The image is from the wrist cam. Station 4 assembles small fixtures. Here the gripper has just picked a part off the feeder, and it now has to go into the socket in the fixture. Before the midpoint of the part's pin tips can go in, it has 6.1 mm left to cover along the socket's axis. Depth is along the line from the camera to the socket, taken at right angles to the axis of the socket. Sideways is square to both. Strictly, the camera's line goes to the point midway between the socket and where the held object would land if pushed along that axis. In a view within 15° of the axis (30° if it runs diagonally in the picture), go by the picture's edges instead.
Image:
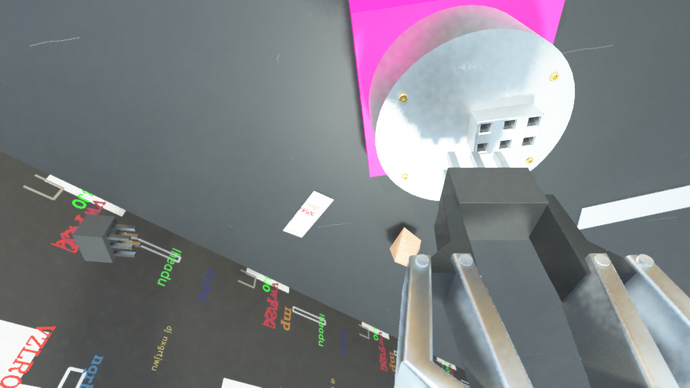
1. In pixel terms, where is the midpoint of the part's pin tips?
(470, 163)
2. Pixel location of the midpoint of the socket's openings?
(507, 135)
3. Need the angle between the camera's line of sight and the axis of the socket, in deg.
42
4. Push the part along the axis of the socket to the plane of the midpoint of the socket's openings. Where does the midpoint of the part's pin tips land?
(467, 156)
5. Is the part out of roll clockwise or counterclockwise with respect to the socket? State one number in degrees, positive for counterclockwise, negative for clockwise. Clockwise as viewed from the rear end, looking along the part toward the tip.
-7
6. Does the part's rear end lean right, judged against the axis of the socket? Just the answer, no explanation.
No
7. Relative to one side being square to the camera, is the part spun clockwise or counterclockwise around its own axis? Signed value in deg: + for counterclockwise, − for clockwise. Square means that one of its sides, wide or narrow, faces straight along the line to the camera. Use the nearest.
-30
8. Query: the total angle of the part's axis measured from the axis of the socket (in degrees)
3
